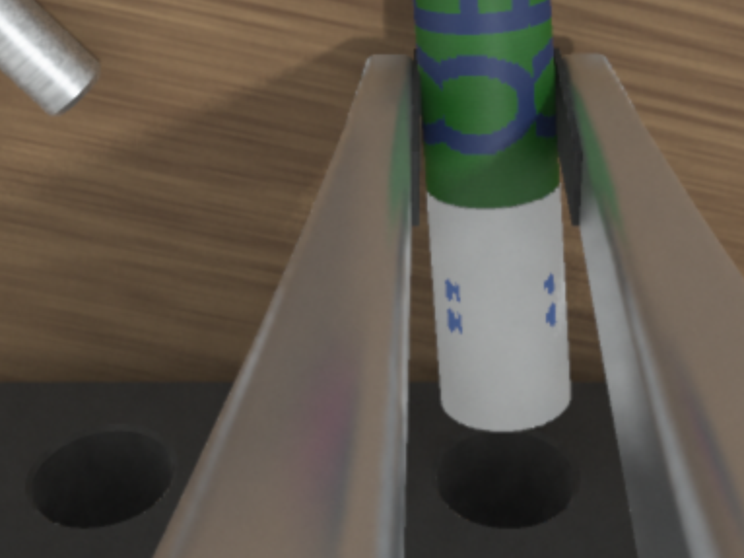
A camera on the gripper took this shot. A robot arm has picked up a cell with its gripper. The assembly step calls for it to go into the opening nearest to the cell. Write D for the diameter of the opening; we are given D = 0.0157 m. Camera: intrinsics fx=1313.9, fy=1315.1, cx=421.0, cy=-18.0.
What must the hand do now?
Tilt the cell's rear end 4° right and 8° to the near side, pivoting on its tip. Move the cell 1.4 mm to the near side. Then slide it straight in.
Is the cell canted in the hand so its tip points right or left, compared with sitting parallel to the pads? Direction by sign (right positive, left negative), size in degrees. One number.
4
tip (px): [505, 399]
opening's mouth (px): [505, 473]
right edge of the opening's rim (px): [575, 477]
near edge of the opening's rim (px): [504, 524]
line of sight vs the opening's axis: 49°
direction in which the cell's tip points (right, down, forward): [0.07, 0.98, 0.20]
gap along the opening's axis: 9.0 mm
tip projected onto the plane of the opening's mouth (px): [504, 465]
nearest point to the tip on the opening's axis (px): [506, 407]
